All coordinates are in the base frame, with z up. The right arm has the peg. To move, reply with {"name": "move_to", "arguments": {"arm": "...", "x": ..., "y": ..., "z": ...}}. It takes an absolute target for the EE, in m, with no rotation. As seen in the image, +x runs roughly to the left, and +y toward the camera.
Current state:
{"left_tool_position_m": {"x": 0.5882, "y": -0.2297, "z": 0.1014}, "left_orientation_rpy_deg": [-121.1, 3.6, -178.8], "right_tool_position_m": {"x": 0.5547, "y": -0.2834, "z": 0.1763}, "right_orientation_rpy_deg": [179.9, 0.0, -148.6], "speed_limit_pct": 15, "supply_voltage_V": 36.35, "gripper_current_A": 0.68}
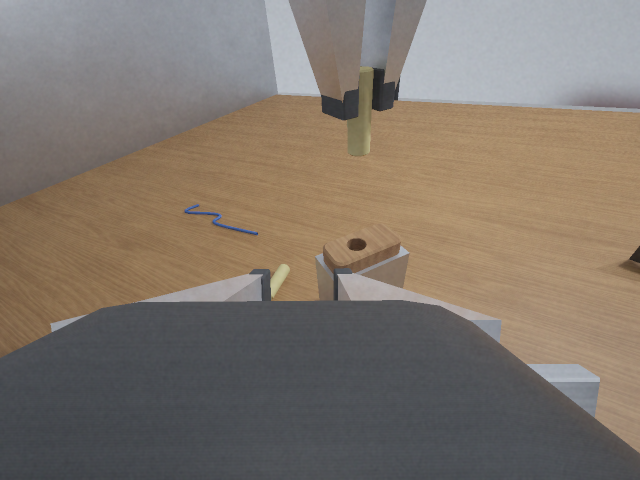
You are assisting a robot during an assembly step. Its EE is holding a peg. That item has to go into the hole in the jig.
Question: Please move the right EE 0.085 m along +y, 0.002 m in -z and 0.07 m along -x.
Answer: {"name": "move_to", "arguments": {"arm": "right", "x": 0.4847, "y": -0.1984, "z": 0.1743}}

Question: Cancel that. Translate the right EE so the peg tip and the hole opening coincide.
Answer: {"name": "move_to", "arguments": {"arm": "right", "x": 0.5547, "y": -0.2834, "z": 0.1084}}
